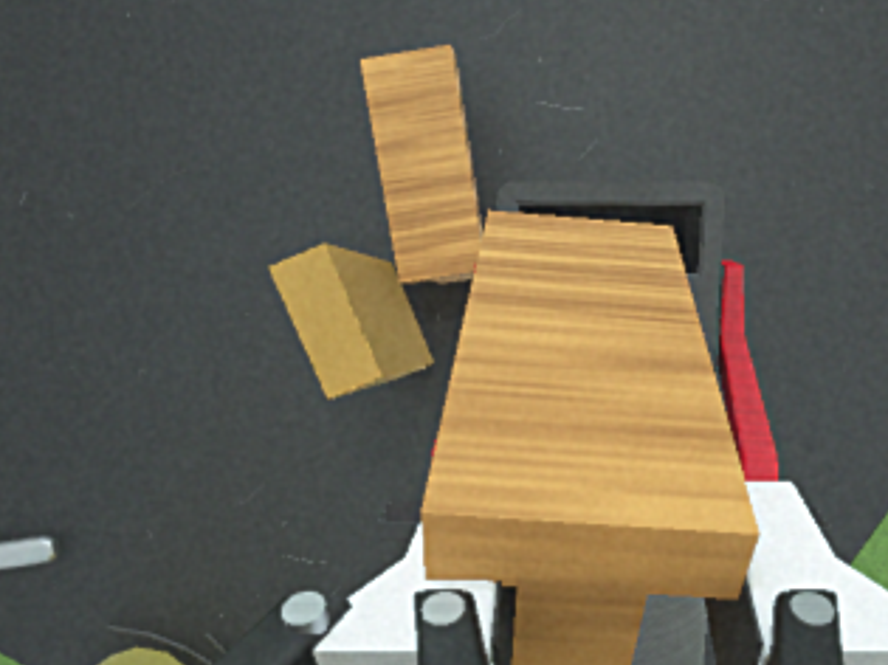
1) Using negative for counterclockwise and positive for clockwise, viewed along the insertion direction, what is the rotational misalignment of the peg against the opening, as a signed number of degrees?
+5°

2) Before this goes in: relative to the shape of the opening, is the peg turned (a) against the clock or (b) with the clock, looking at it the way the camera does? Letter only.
b

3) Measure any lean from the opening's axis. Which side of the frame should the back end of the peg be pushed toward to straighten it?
Left

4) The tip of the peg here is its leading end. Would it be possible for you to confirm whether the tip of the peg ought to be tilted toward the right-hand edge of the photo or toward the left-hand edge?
It ought to be tilted toward the right-hand edge.

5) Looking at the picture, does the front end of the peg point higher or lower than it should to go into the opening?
higher

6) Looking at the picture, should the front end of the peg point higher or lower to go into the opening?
lower

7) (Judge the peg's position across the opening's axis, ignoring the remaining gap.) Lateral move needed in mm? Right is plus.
8.2 mm
